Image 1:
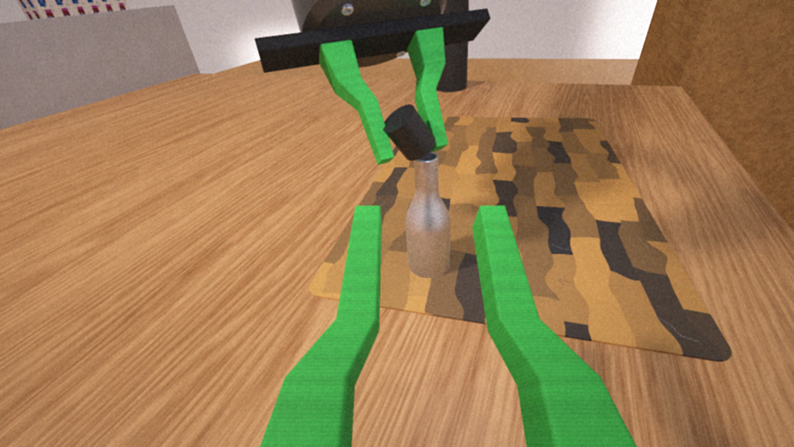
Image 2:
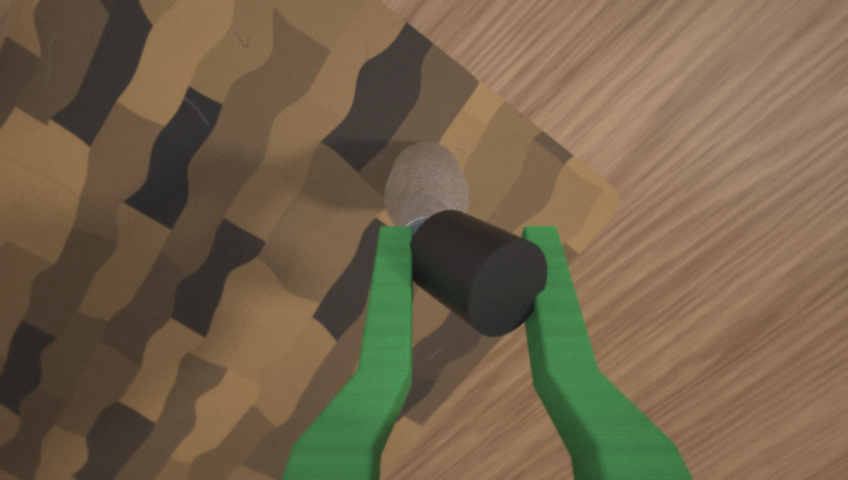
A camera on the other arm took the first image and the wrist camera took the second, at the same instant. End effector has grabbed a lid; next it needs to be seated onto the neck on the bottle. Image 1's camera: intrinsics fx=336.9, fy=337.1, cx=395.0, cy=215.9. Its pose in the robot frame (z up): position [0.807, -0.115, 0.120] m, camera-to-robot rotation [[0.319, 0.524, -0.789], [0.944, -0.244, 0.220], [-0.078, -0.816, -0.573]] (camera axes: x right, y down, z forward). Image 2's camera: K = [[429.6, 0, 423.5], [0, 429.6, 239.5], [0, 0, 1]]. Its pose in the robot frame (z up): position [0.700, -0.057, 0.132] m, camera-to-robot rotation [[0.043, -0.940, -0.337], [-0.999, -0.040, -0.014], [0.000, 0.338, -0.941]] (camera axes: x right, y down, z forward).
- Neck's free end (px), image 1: (425,156)
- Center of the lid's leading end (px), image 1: (420,147)
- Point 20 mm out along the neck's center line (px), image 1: (424,115)
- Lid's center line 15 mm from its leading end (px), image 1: (402,124)
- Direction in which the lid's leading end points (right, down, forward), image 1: [0.56, 0.57, 0.60]
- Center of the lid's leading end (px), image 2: (443,251)
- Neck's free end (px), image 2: (427,244)
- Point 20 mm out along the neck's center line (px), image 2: (428,287)
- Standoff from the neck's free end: 5.4 mm
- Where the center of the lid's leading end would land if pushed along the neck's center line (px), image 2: (442,241)
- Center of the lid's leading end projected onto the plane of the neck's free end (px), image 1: (420,158)
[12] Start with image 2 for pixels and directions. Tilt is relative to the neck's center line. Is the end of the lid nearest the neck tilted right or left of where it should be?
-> left
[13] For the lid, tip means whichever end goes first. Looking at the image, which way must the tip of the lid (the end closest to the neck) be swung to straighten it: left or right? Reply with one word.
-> right
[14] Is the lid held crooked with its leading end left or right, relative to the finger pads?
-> Left
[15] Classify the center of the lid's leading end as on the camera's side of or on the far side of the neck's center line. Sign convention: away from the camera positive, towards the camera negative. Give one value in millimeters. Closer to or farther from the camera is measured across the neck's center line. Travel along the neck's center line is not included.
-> -0.4
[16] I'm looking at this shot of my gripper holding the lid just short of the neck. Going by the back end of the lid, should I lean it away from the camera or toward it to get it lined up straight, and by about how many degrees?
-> Toward the camera, 4°
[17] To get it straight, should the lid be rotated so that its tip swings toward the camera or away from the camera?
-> Away from the camera
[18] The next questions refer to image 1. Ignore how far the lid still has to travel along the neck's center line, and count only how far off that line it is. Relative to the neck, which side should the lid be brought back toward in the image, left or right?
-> Right
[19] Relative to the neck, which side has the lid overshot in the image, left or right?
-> Left
